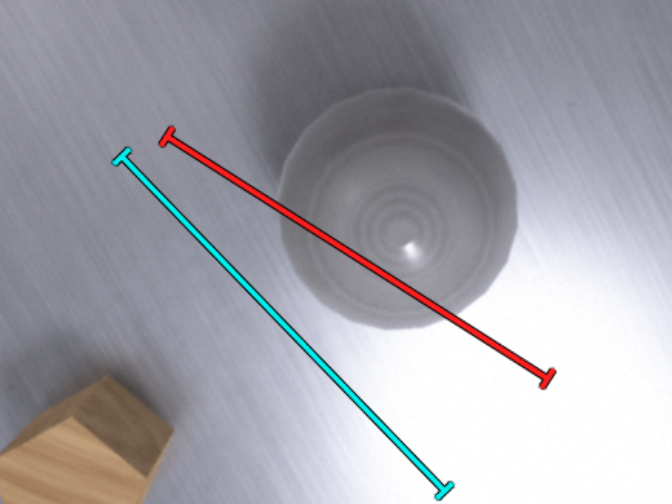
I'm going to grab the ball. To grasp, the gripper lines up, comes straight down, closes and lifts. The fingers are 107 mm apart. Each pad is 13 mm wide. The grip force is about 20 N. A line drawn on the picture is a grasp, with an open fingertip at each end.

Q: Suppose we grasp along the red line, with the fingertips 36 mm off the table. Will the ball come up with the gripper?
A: Yes.
